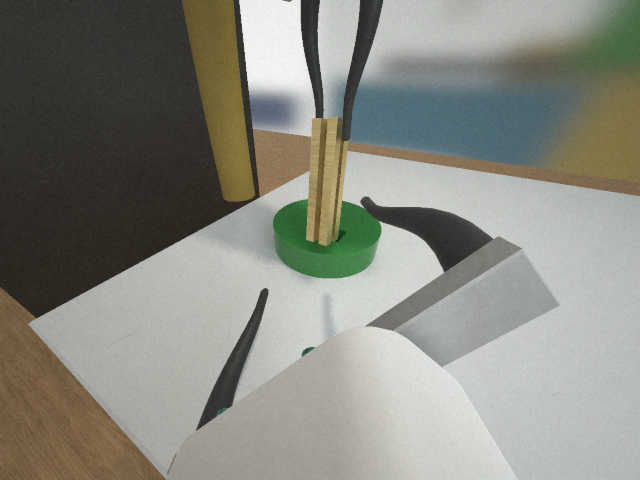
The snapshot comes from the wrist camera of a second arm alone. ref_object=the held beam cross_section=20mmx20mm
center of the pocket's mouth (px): (332, 231)
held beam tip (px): (322, 239)
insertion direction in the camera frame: [-0.04, 0.82, 0.57]
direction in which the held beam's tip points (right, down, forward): [-0.06, 0.93, 0.36]
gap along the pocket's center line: 6.6 mm
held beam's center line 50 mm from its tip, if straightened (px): (327, 183)
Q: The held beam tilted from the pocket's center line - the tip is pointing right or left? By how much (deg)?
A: right, 1 degree
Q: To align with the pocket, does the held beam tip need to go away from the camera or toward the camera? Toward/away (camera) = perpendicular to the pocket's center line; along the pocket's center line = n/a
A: away
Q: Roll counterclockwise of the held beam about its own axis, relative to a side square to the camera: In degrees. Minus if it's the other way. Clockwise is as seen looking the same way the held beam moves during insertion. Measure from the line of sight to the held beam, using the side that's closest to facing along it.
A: -29
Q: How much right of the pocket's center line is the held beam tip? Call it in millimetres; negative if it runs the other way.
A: -8.8
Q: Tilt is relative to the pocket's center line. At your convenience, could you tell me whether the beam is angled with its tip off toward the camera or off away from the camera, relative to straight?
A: Toward
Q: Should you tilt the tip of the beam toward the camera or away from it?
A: away
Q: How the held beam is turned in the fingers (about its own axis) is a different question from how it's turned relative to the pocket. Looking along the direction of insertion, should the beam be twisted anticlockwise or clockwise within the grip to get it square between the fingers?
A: clockwise
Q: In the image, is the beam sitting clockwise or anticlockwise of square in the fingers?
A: anticlockwise
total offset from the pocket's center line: 25.3 mm
